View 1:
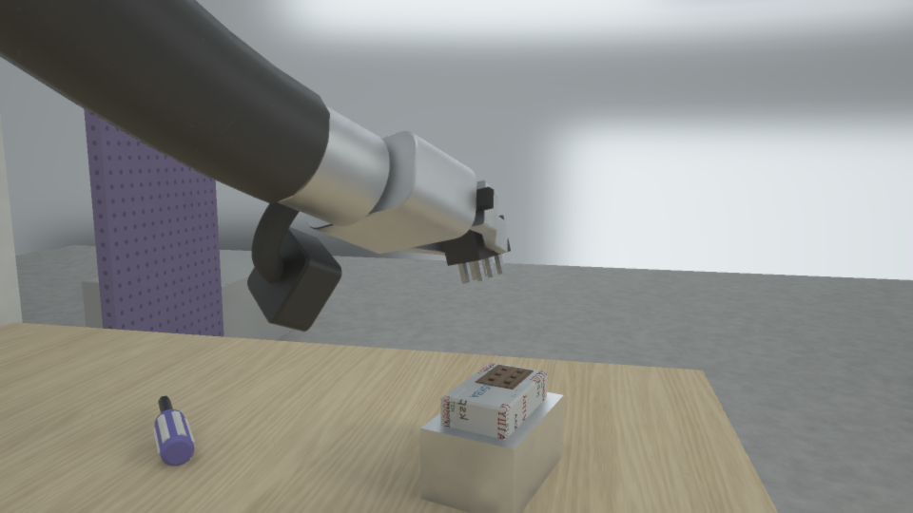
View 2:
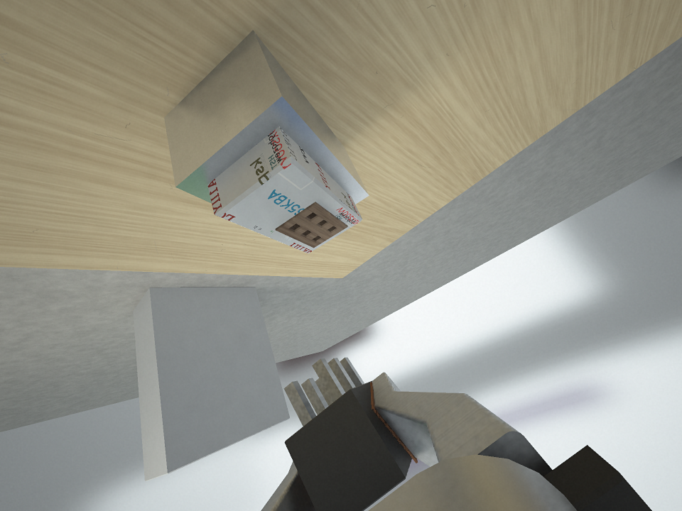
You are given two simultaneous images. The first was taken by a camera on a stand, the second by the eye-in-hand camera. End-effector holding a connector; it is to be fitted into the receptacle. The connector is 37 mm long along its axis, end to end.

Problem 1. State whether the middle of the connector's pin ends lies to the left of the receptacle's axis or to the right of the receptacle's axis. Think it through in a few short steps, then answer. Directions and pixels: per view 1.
Leading end at [484, 278], receptacle at [505, 375]
Gap along the axis ≈ 78.9 mm
Pushed straight in, it lands at [482, 395]
Its miss has a component of 22.1 px to the left
Scale that way ≈ 1.45 px/mm
Offset = 22.1 / 1.45 = 15.2 mm
Answer: Left
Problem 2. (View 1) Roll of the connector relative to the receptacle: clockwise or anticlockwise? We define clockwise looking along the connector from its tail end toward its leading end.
Clockwise
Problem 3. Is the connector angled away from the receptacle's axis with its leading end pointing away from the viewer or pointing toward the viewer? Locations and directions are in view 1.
Toward
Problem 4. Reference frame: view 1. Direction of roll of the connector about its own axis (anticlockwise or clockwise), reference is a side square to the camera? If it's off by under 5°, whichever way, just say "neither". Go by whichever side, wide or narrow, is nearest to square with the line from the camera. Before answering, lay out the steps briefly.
Across its leading end, its midline runs from [474, 279] to [494, 276]
Square to the camera, that would run from [472, 280] to [496, 275]
So it's rolled about 34° clockwise
Answer: Clockwise
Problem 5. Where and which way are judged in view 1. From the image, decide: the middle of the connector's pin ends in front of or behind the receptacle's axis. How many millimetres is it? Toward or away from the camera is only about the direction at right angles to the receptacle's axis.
39.6 mm in front
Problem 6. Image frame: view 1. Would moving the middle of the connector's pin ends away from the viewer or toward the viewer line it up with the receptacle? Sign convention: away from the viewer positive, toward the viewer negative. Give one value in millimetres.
+39.6
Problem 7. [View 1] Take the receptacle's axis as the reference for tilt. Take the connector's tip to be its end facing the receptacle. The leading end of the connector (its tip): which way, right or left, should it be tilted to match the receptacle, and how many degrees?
Left, 13°
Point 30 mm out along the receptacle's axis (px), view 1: [505, 335]
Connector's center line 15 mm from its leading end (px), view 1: [479, 255]
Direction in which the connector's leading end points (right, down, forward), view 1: [0.21, 0.98, 0.04]
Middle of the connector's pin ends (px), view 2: [319, 371]
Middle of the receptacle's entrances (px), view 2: [314, 228]
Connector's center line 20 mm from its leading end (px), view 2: [350, 424]
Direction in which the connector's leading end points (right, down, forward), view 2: [-0.55, -0.70, 0.45]
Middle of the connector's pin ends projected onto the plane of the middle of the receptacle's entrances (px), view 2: [265, 203]
